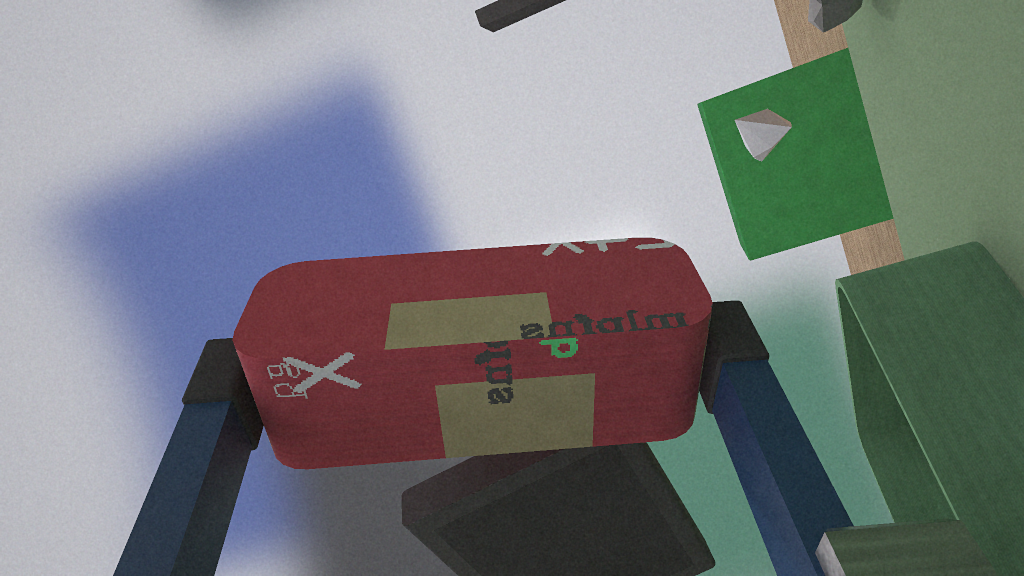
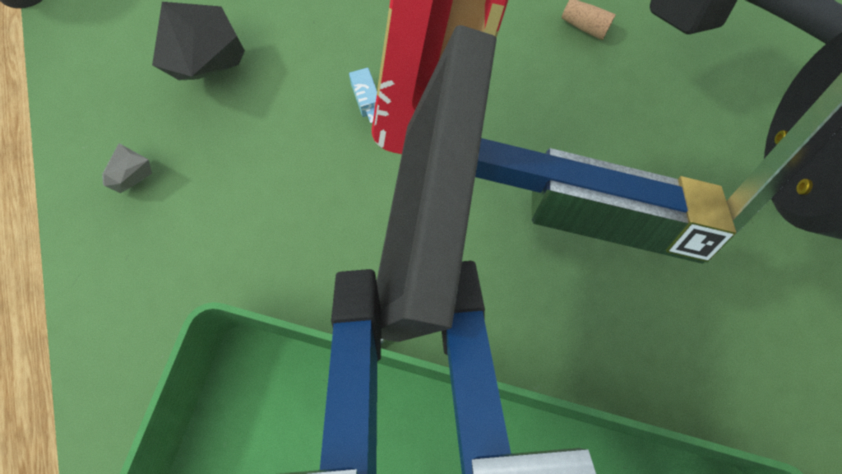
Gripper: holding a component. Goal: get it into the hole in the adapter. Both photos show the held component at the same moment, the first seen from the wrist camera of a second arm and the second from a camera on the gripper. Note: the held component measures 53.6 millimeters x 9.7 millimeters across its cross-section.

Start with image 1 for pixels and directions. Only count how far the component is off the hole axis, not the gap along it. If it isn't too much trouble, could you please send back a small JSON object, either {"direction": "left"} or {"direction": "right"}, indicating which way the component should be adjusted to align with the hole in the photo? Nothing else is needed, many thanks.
{"direction": "left"}

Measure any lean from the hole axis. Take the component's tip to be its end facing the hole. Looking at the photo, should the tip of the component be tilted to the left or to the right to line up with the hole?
To the right.
